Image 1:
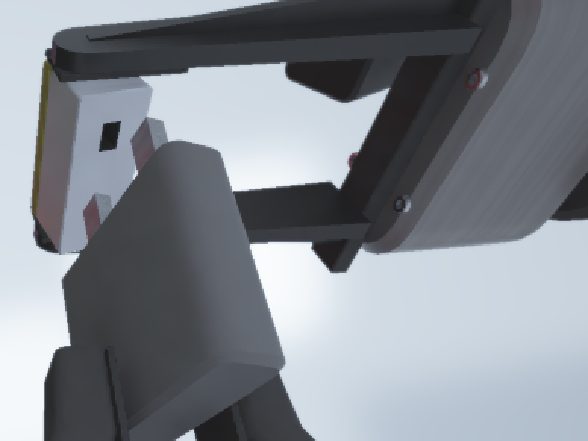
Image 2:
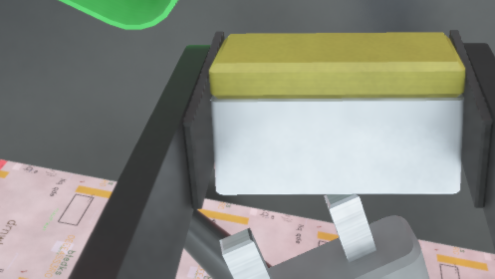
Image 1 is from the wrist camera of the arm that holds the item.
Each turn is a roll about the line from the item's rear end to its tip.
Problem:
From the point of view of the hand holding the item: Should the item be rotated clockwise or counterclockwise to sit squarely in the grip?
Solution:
counterclockwise
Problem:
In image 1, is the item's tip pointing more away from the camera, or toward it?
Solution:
away
